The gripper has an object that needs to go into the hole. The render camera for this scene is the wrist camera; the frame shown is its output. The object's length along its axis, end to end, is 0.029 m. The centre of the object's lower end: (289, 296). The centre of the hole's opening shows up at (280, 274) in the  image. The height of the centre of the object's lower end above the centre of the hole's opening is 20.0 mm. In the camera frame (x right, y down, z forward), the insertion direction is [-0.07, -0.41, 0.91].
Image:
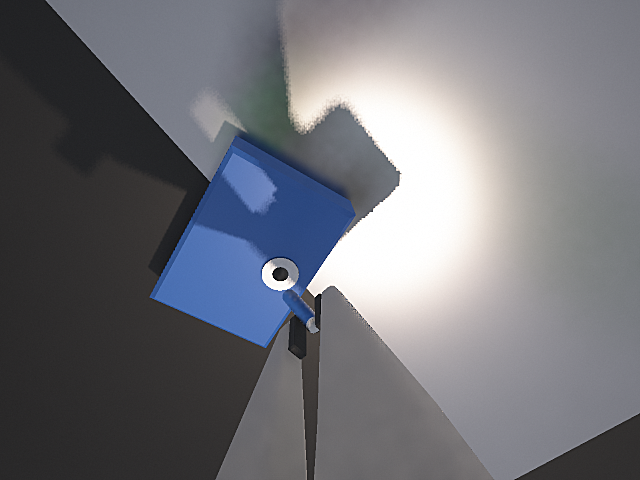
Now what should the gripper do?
Swing the object's back end 13° left and 15° away from the camera, pivoting on its tip. Shift the object 3 mm left and 3 mm away from the camera. Then slide it straight in.

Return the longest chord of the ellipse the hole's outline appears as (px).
16

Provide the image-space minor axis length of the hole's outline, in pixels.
14

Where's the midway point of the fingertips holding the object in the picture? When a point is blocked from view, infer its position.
(310, 310)

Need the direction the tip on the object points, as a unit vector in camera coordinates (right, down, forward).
[-0.30, -0.16, 0.94]

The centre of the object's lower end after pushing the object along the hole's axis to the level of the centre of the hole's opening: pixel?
(288, 268)

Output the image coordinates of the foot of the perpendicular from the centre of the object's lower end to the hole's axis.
(279, 303)

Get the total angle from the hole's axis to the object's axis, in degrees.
20
